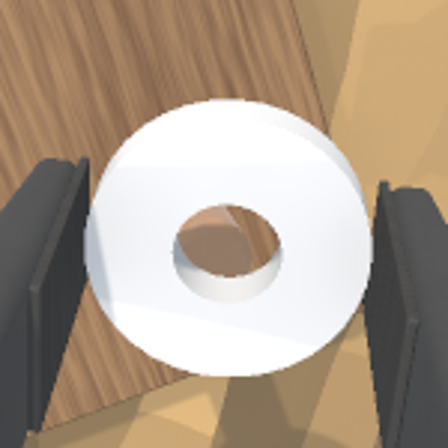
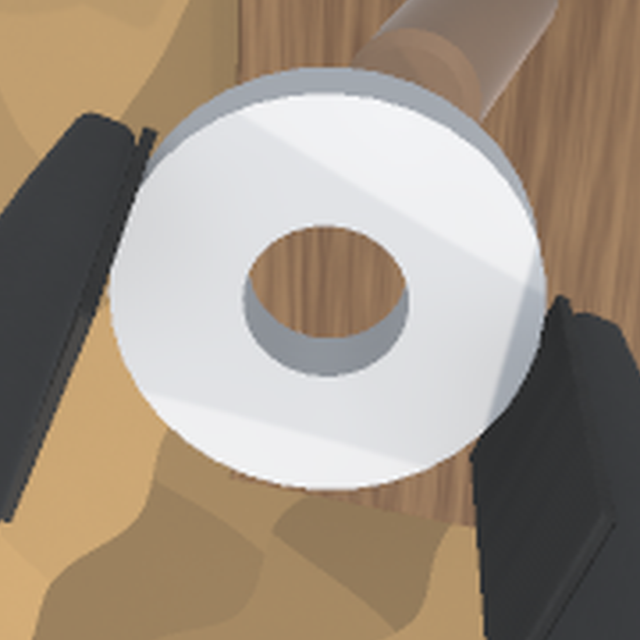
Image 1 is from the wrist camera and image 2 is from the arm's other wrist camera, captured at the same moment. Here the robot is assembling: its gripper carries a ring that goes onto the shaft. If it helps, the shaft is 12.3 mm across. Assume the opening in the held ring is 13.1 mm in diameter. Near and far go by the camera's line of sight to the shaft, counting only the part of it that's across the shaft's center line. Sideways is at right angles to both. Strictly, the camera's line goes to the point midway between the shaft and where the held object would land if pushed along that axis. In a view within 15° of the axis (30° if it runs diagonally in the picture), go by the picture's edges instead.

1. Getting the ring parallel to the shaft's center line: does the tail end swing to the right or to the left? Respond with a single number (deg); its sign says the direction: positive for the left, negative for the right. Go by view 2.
15
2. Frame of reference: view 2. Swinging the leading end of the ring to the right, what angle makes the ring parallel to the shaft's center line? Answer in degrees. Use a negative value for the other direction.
15
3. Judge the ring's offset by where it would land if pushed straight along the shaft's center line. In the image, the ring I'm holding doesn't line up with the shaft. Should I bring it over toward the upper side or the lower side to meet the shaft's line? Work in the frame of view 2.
upper
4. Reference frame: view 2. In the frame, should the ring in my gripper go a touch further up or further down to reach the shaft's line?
up
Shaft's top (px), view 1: (211, 264)
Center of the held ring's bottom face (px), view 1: (229, 230)
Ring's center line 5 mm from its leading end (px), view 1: (227, 248)
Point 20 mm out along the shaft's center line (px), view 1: (244, 323)
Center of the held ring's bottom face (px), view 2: (328, 267)
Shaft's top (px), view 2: (408, 102)
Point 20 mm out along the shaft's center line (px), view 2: (341, 182)
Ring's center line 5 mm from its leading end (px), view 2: (326, 292)
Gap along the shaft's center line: 14.3 mm
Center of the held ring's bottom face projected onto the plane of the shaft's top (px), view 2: (375, 204)
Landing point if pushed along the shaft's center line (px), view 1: (206, 194)
